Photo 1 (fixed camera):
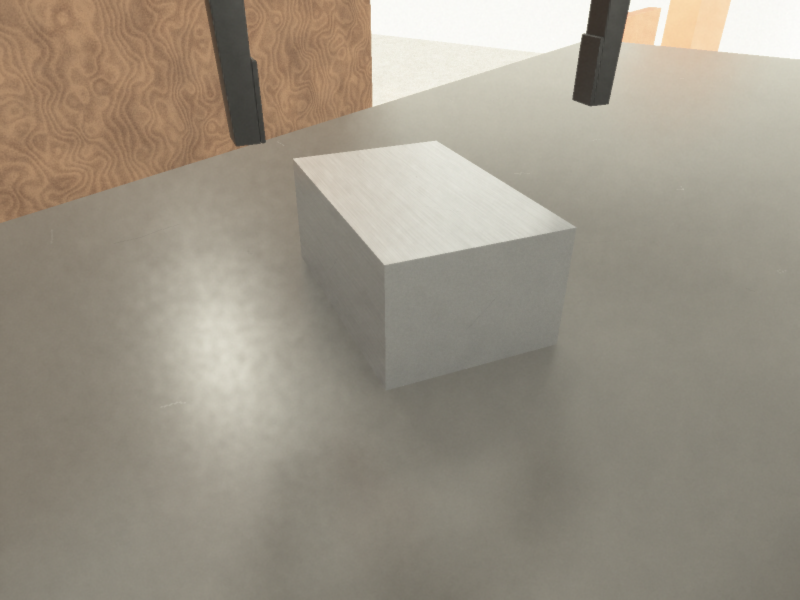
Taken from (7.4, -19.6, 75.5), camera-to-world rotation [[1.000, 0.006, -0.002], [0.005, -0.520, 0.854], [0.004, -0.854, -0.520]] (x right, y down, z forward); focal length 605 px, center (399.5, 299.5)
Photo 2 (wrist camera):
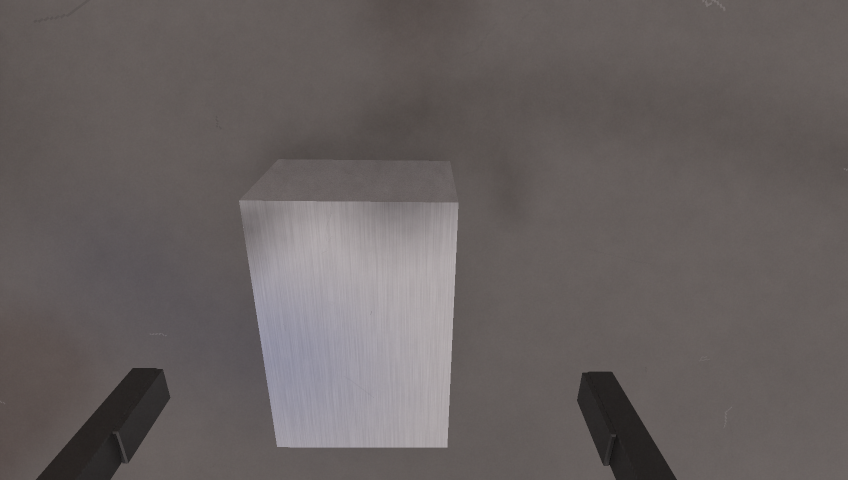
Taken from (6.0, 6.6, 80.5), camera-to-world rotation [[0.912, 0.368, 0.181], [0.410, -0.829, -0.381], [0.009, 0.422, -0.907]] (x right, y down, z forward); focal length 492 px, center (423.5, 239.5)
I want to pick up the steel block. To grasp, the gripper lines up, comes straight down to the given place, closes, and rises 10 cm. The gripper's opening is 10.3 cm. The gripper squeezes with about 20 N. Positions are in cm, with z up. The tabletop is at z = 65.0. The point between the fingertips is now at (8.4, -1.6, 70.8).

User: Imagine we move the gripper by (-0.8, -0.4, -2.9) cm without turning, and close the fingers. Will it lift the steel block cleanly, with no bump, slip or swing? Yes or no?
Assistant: Yes
